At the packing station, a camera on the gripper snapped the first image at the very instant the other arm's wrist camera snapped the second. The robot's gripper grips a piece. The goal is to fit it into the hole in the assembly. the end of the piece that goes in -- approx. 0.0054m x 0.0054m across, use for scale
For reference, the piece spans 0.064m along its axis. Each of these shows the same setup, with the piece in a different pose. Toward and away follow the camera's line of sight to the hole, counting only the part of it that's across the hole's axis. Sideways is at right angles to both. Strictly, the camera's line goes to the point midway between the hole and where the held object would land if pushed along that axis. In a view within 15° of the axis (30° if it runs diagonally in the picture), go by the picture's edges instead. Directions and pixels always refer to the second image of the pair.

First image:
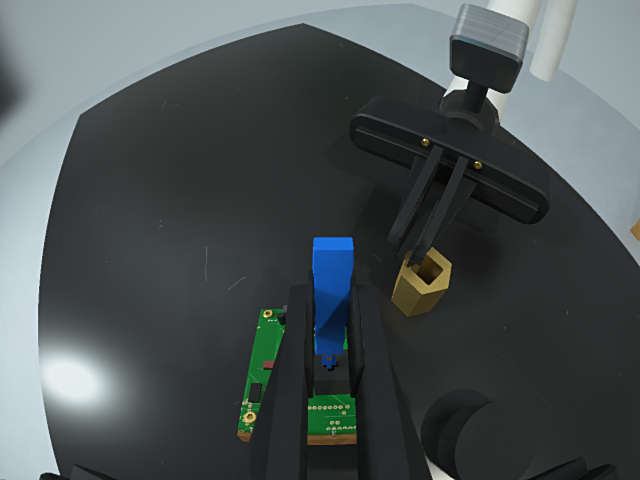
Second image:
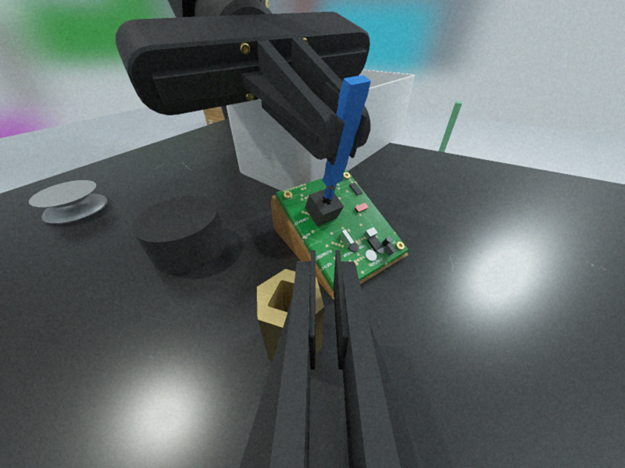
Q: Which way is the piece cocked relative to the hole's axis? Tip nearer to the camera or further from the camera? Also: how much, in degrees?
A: Nearer, 1 deg
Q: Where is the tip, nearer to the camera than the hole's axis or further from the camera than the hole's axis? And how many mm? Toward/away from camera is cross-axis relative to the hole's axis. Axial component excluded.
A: Further, 1.2 mm
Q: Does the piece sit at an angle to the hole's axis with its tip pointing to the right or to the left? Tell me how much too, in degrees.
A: Right, 8 deg
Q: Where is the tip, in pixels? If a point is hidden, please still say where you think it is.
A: (328, 196)
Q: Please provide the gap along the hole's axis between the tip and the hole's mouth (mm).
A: 2.7 mm

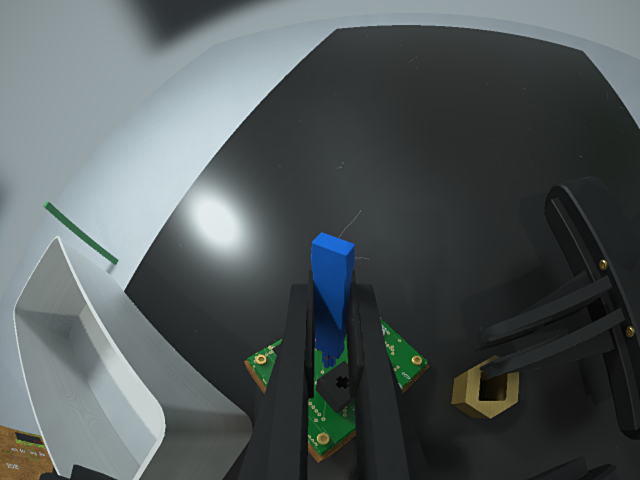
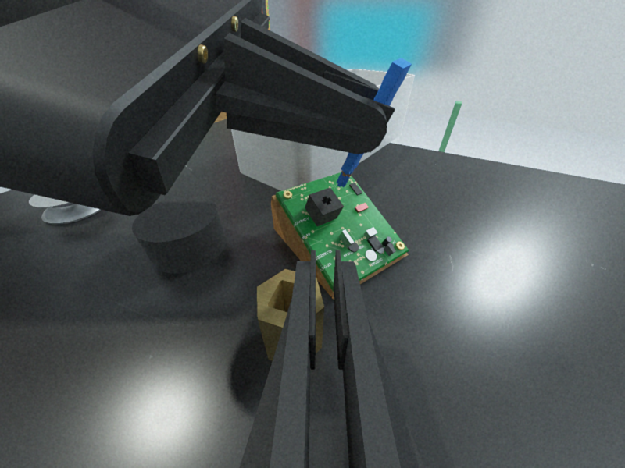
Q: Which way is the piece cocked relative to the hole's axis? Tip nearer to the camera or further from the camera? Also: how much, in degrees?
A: Nearer, 5 deg
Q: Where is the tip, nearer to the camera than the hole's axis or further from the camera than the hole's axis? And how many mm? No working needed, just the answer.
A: Further, 7.9 mm
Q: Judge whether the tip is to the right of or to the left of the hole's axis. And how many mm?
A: Right, 3.2 mm
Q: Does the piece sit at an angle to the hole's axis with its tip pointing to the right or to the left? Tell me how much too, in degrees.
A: 0 deg
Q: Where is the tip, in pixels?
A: (340, 184)
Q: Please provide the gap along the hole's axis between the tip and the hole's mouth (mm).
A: 9.2 mm

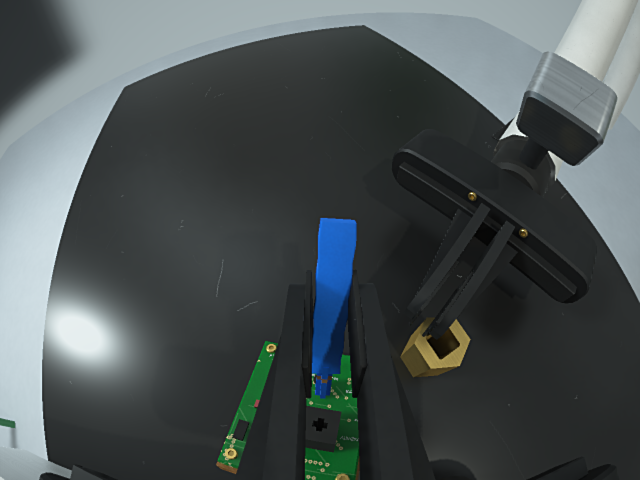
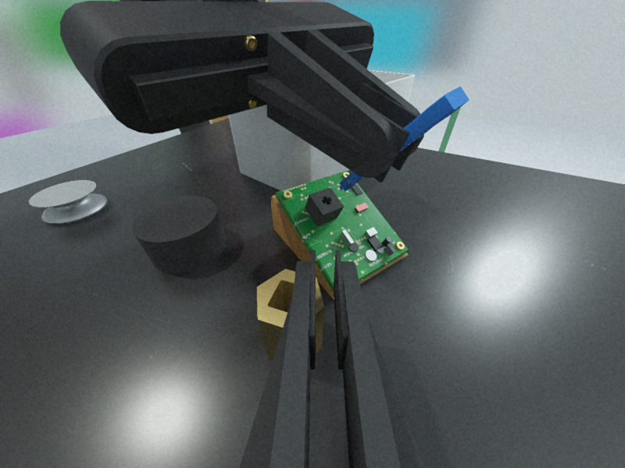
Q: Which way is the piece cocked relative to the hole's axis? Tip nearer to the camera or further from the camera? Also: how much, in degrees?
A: Further, 10 deg
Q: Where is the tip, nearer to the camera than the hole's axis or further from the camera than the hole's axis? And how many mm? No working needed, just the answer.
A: Nearer, 3.0 mm
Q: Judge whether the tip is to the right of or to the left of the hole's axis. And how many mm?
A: Right, 4.9 mm
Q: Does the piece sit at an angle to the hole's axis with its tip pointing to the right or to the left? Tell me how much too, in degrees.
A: Left, 15 deg
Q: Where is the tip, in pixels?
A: (343, 186)
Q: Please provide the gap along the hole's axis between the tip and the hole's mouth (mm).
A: 19.4 mm
